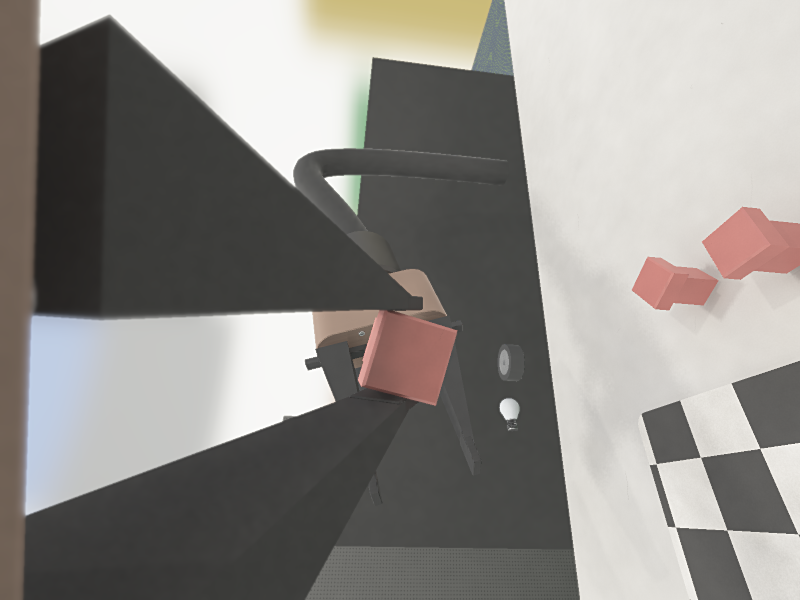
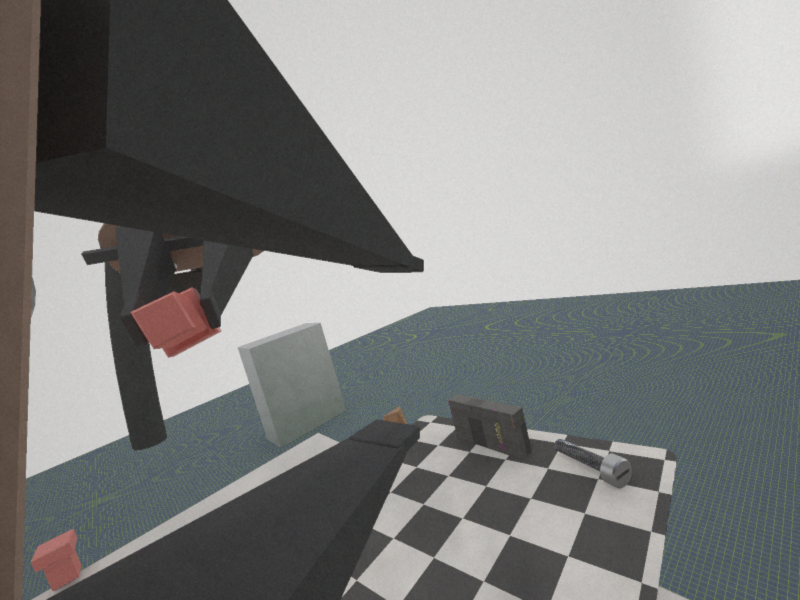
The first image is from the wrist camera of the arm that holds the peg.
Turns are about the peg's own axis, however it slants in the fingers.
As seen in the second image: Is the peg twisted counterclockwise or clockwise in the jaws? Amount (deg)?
counterclockwise, 15.8°
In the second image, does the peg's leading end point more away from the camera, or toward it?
toward
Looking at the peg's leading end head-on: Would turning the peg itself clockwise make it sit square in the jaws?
yes
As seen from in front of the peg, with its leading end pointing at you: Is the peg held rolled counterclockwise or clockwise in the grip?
counterclockwise
